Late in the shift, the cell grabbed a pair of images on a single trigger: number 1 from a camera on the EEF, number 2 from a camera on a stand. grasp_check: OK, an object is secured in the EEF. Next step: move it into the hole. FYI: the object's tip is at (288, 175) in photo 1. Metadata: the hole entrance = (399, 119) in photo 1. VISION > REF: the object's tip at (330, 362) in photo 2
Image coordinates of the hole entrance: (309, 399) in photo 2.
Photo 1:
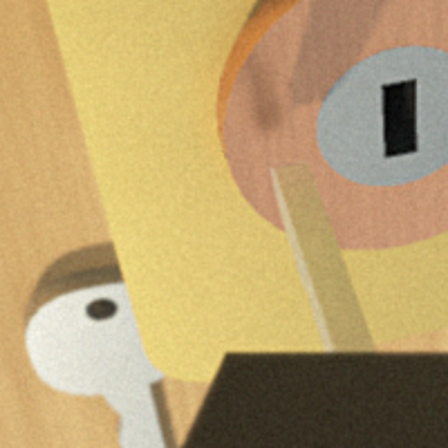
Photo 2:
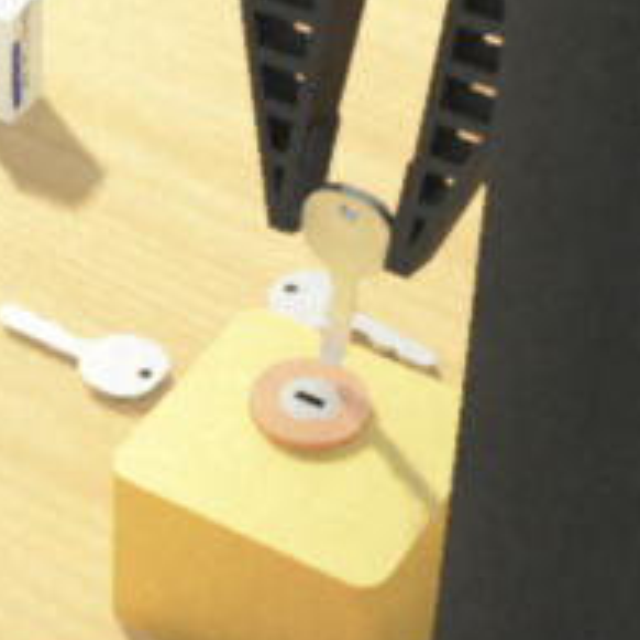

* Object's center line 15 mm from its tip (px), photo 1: (339, 323)
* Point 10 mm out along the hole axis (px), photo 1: (441, 209)
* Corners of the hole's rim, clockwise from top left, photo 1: (381, 84), (416, 78), (417, 151), (384, 158)
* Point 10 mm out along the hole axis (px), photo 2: (312, 363)
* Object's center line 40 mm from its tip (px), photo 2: (351, 213)
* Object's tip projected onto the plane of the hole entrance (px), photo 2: (329, 373)
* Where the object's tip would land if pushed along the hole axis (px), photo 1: (277, 146)
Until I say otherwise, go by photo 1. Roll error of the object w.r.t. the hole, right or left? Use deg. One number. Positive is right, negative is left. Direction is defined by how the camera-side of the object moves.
-2
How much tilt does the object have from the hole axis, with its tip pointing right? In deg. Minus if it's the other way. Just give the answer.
1
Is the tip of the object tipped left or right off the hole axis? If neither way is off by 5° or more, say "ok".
ok
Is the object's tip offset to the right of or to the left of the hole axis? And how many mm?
Left, 8.8 mm
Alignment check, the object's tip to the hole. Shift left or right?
Right
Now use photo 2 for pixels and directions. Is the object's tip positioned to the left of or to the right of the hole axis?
Right
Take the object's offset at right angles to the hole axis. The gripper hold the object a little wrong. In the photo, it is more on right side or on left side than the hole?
Right side
